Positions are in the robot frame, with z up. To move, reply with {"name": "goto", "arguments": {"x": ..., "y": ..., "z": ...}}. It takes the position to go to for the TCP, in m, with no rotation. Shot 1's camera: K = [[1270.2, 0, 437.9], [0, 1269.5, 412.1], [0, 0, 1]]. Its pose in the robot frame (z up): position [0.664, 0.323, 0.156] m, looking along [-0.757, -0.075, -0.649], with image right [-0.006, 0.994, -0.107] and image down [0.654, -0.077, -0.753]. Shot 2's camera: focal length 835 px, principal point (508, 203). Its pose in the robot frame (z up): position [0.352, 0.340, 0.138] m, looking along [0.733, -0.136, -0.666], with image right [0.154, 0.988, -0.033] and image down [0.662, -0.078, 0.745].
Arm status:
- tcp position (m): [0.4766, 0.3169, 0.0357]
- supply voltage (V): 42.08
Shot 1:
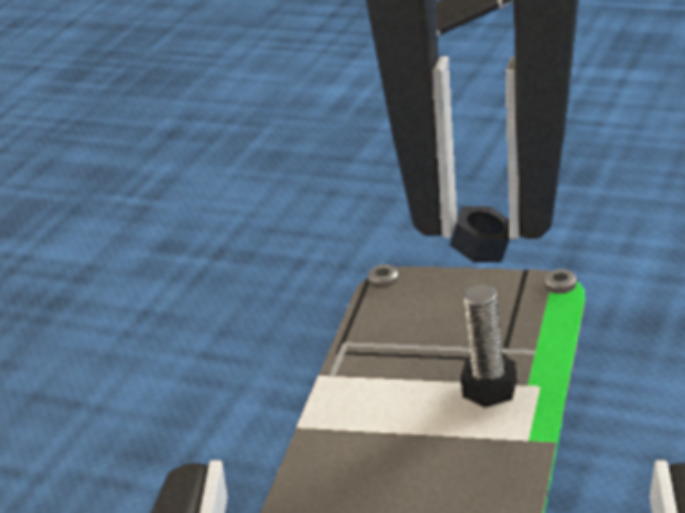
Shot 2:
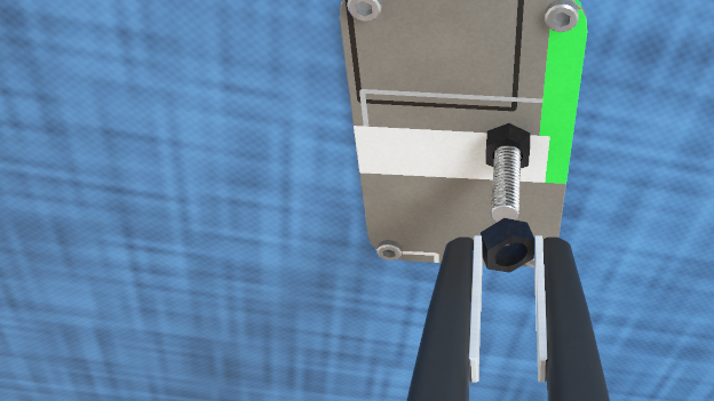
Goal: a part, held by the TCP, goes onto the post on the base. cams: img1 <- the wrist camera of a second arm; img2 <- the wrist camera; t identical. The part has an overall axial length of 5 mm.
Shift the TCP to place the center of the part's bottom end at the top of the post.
{"name": "goto", "arguments": {"x": 0.4796, "y": 0.3165, "z": 0.0277}}

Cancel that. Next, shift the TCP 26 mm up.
{"name": "goto", "arguments": {"x": 0.4766, "y": 0.3169, "z": 0.0617}}

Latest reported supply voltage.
42.08 V
